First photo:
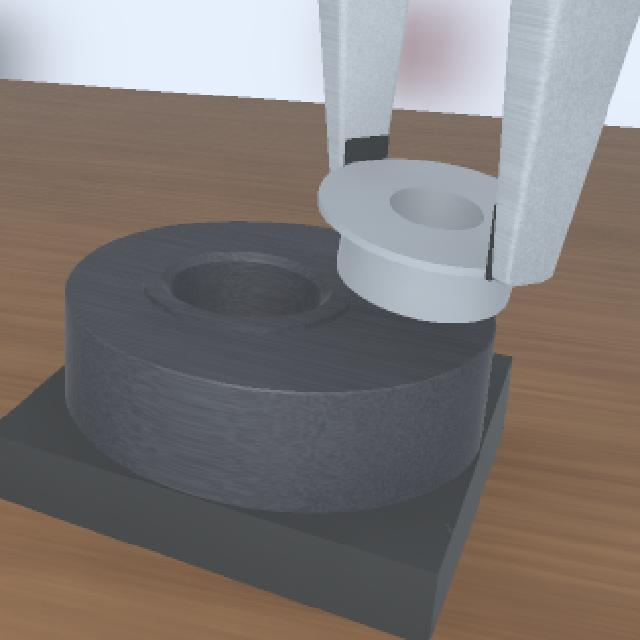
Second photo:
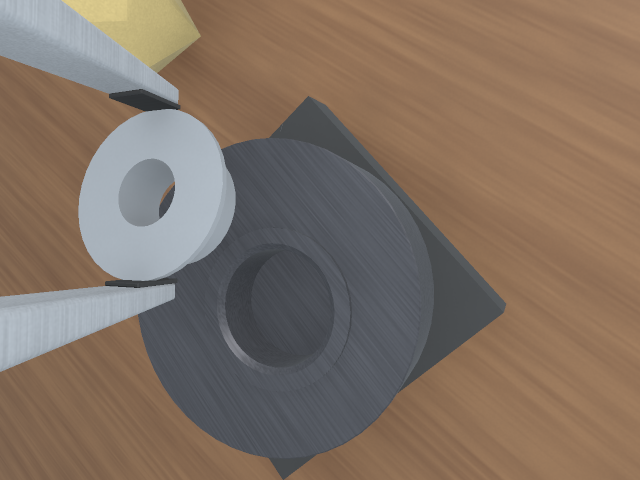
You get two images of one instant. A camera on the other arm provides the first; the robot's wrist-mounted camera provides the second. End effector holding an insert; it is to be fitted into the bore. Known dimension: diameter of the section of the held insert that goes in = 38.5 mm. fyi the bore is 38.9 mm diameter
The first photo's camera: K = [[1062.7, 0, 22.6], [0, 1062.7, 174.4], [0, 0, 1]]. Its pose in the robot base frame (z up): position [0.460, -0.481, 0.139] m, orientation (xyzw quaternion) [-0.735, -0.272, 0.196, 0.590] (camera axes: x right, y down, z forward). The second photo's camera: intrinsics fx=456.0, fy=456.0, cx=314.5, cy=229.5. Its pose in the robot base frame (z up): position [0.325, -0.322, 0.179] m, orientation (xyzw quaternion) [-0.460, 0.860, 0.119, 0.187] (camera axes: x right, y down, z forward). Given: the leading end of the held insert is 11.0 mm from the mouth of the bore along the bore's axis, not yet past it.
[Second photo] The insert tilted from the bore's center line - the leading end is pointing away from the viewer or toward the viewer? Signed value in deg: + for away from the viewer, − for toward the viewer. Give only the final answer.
1
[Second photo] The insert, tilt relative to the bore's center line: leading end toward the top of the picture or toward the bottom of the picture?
Down
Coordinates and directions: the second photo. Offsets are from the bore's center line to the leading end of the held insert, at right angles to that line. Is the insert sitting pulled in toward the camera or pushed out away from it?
Pushed out away from the camera, 24.6 mm.
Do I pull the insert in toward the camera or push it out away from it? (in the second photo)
Pull it in toward the camera, 24.6 mm.
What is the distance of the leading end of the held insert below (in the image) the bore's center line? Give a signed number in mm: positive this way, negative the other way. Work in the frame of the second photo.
-35.0
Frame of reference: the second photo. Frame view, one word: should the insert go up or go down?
down
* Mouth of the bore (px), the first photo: (245, 282)
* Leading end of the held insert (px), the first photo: (420, 276)
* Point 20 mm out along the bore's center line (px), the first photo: (249, 208)
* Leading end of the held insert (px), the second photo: (184, 206)
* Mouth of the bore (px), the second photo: (272, 308)
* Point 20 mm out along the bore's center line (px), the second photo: (240, 318)
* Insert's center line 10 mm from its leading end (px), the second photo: (164, 199)
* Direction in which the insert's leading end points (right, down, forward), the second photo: [0.36, 0.19, 0.91]
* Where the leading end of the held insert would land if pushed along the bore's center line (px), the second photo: (204, 209)
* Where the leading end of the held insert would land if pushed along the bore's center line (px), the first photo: (416, 319)
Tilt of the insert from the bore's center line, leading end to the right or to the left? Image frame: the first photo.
Left
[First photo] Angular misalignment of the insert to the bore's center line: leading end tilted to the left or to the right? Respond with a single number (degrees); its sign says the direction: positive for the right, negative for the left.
-5
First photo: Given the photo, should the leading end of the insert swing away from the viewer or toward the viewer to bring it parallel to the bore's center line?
Toward
